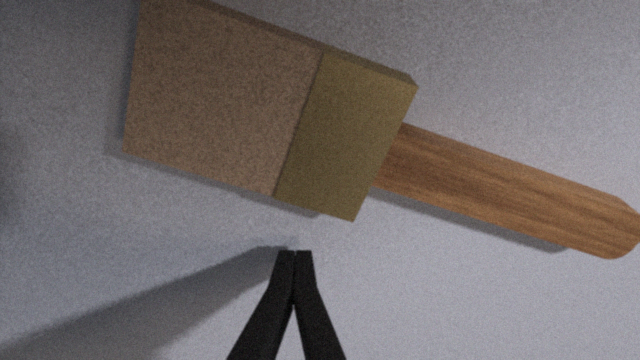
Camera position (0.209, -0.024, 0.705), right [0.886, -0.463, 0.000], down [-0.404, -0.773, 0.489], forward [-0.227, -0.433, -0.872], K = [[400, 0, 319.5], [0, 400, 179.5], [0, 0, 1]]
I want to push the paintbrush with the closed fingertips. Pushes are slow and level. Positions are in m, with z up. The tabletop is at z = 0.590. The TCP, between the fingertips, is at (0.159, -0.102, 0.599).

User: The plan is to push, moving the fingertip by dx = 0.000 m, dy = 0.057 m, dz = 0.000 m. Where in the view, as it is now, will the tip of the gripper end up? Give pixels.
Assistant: (196, 124)

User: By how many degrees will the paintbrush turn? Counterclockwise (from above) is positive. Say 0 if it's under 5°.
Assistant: -13
